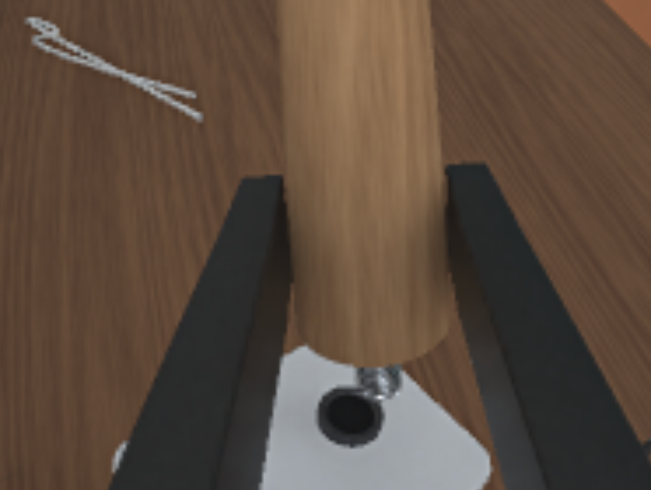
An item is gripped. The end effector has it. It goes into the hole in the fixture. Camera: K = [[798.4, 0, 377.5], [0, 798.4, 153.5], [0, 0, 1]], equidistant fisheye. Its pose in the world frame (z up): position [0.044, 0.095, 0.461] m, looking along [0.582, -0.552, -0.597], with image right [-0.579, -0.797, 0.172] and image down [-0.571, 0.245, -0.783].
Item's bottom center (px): [379, 385]
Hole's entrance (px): [351, 411]
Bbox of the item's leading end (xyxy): [356, 370, 401, 401]
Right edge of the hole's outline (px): [374, 418]
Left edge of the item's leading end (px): [357, 383]
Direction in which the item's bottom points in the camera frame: [0.05, 0.88, 0.47]
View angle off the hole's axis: 35°
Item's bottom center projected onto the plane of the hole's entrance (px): [370, 413]
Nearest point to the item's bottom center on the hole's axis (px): [358, 384]
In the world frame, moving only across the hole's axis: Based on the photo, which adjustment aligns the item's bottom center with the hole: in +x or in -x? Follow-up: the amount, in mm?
+x, 2.4 mm
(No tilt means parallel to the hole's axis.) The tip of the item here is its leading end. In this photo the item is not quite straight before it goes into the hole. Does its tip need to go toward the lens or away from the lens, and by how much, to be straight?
Away from the lens, 6°
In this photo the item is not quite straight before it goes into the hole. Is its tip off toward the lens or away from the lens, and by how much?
Toward the lens, 6°
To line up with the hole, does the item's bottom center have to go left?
Yes
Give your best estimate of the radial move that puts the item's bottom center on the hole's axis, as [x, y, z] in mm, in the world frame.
[2.4, 3.7, 0.0]
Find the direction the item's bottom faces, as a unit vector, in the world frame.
[-0.26, -0.09, -0.96]
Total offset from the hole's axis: 4.4 mm
